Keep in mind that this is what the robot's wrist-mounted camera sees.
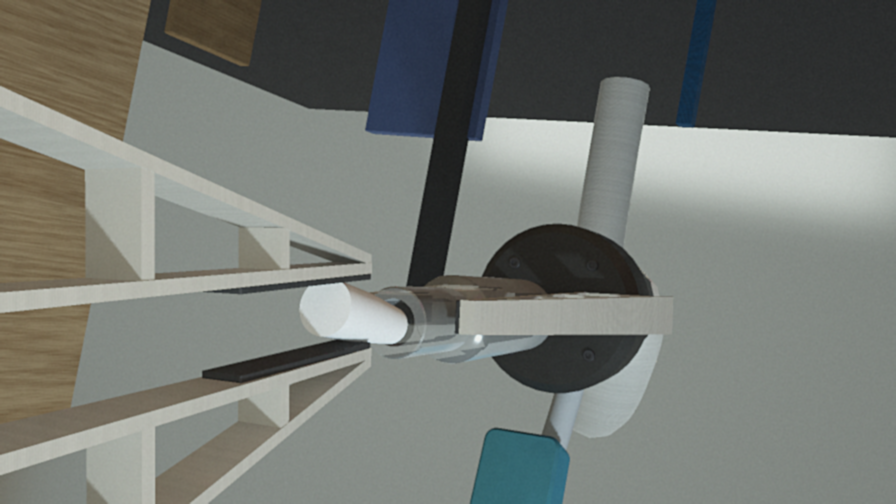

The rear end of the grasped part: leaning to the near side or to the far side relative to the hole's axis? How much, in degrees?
3° to the near side
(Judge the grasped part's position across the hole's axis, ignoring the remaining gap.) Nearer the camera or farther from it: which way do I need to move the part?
Farther from it.
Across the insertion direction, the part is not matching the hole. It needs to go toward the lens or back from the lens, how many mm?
Back from the lens, 5 mm.
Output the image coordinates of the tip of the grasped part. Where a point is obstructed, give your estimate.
[390, 325]
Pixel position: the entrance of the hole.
[393, 322]
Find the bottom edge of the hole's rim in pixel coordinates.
[394, 346]
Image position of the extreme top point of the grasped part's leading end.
[390, 307]
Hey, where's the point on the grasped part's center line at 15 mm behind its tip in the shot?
[360, 316]
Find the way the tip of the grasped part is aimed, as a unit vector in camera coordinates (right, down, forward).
[0.38, 0.22, 0.90]
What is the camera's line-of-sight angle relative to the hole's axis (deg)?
29
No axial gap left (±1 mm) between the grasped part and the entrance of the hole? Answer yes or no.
no
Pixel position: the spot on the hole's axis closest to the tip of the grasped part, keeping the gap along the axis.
[371, 323]
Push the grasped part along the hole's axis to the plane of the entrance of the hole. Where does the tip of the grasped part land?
[411, 323]
